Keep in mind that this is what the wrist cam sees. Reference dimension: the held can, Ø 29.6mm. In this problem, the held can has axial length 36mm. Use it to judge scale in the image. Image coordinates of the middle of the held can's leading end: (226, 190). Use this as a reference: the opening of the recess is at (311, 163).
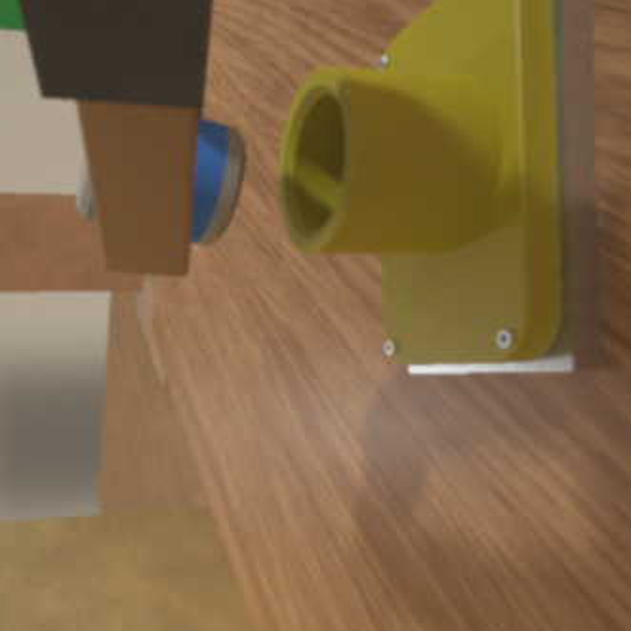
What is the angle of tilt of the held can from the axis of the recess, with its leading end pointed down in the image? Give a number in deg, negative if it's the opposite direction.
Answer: 12

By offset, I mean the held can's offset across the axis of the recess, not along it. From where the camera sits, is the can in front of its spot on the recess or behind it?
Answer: behind

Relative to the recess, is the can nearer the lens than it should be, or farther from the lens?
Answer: Farther

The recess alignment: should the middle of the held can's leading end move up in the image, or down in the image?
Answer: Up
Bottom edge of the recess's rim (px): (305, 229)
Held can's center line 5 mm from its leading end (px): (208, 185)
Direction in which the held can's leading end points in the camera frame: [0.96, 0.17, 0.22]
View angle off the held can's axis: 75°
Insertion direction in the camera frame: [0.98, -0.03, 0.20]
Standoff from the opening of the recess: 18 mm
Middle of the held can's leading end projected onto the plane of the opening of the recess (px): (293, 191)
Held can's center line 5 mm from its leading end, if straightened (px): (207, 189)
